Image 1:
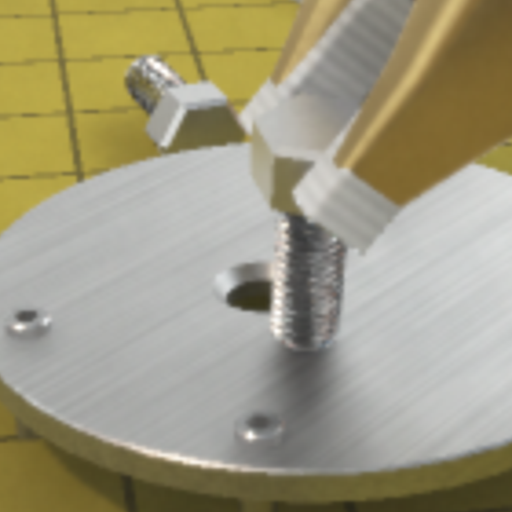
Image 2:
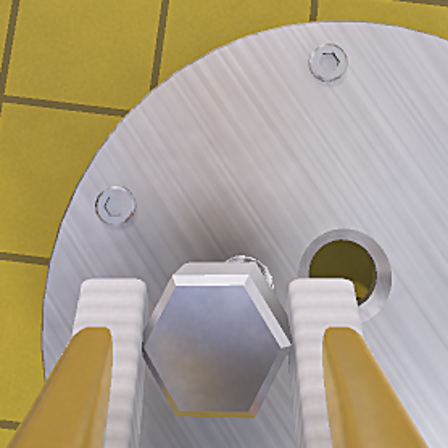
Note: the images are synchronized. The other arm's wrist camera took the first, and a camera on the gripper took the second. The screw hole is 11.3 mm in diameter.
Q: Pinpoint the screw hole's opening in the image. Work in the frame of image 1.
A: (263, 286)

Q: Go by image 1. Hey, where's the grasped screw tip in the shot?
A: (305, 329)

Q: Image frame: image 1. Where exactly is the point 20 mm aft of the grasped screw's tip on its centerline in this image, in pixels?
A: (313, 211)

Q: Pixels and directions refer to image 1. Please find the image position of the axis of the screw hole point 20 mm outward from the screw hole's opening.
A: (263, 164)

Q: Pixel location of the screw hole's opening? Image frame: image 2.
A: (345, 276)

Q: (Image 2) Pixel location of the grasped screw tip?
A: (243, 286)

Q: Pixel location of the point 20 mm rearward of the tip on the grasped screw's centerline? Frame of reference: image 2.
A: (227, 317)

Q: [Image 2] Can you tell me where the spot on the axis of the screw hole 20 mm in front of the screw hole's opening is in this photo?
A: (371, 304)

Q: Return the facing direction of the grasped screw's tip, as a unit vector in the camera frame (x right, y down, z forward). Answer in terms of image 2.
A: [0.14, 0.13, 0.98]

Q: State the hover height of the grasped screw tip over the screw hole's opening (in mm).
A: 1.8

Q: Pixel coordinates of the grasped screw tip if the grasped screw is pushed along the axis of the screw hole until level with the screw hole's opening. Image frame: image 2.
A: (242, 284)

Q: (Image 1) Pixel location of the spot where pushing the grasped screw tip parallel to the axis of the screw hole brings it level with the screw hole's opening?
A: (304, 340)

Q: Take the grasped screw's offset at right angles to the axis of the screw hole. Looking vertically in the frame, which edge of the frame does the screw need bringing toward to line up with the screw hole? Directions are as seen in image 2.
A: The top edge

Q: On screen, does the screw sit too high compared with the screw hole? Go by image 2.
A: No

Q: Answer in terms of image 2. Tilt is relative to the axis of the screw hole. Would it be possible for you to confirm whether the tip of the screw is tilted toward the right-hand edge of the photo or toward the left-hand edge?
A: It is tilted toward the right-hand edge.

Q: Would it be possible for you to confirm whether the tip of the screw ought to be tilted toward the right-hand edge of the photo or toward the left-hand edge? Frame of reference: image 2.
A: It ought to be tilted toward the left-hand edge.

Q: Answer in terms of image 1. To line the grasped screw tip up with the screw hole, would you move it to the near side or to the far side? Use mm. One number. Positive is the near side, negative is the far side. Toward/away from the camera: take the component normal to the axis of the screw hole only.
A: -15.6

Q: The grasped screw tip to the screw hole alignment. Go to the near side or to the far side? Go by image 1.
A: far side
